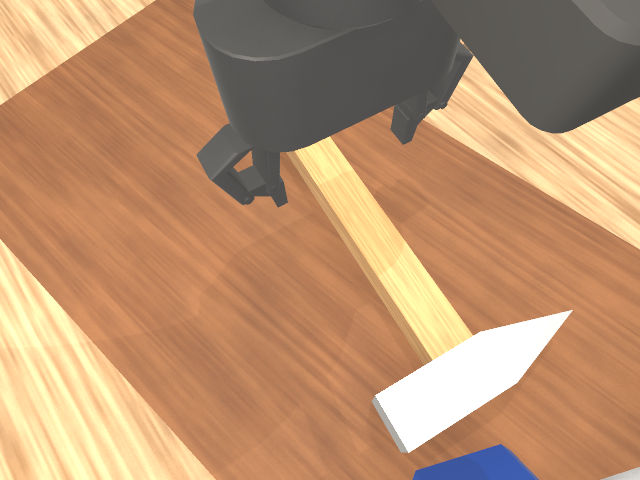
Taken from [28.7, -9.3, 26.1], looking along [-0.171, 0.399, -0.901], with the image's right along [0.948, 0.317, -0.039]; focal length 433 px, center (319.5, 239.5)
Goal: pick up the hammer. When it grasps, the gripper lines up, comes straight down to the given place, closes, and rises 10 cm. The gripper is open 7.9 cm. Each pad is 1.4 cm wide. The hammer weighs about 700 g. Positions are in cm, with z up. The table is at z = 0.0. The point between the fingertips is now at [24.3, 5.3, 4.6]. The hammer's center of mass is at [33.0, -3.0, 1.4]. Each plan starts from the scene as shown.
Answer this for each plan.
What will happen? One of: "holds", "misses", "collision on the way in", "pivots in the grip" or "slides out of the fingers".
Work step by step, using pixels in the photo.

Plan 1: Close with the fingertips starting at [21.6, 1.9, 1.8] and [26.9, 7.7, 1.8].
Open fingertips: [284, 223] and [389, 170]
Their height above the table: 1.8 cm
Way in: clear.
The fingers overlap it by 0.4 cm from their tips.
Width at the pads: 2.6 cm
Once gripped, the pads press on it head-on.
Weight: about 700 g
Center of mass: [445, 355], 11.7 cm horizontally from the middle of where it's gripped
That's more twist than the pads can resist.
Answer: pivots in the grip

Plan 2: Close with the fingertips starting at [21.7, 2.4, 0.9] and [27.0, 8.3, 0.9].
Open fingertips: [289, 223] and [390, 172]
Their height above the table: 0.9 cm
Way in: clear.
The fingers overlap it by 1.3 cm from their tips.
Width at the pads: 2.6 cm
Once gripped, the pads press on it head-on.
Weight: about 700 g
Center of mass: [445, 355], 12.0 cm horizontally from the middle of where it's gripped
That's more twist than the pads can resist.
Answer: pivots in the grip
